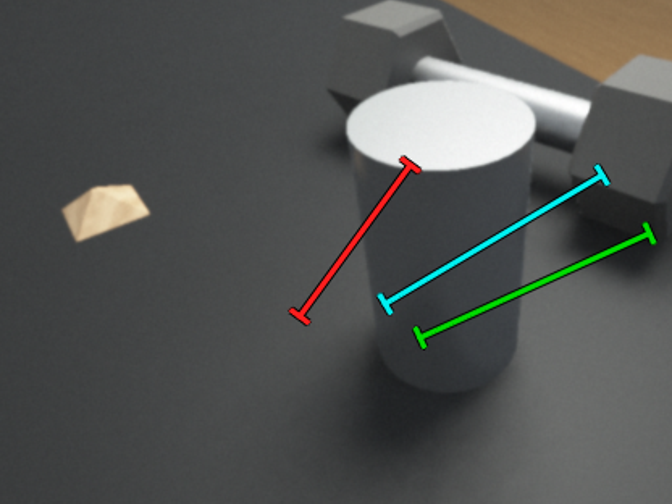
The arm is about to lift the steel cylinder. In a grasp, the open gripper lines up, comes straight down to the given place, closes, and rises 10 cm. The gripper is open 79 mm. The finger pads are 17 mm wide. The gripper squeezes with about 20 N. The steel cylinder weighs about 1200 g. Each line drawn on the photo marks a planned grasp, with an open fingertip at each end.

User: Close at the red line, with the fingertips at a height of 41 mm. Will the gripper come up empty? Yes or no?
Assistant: Yes
